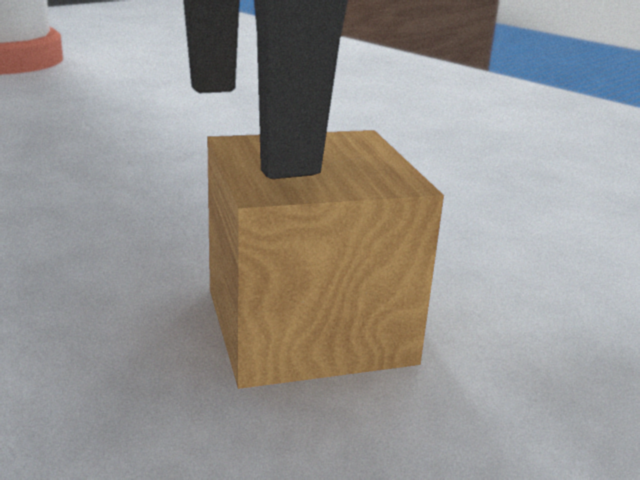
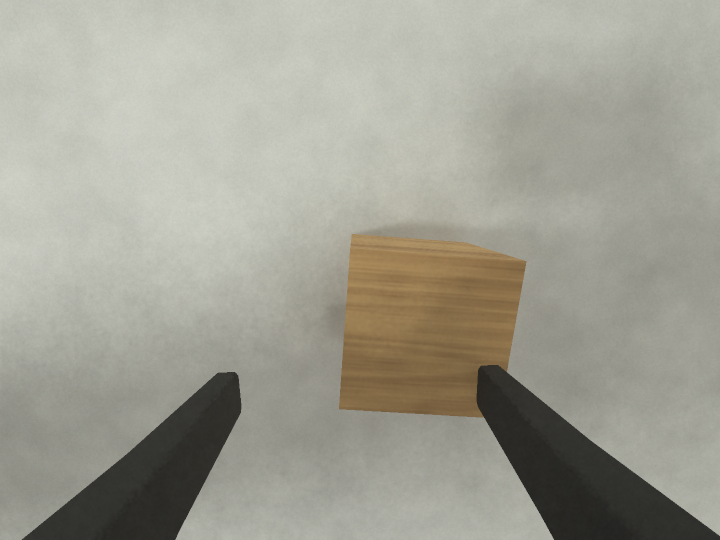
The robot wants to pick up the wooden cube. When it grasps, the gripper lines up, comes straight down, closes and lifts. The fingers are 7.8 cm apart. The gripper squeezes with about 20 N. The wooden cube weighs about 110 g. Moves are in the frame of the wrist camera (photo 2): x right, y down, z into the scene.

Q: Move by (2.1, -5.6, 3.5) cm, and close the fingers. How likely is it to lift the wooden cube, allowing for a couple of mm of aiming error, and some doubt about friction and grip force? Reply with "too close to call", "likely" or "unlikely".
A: too close to call

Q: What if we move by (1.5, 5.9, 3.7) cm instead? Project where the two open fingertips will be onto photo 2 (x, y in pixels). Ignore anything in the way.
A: (305, 493) and (480, 488)

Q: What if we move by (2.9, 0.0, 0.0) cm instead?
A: (329, 391) and (565, 385)
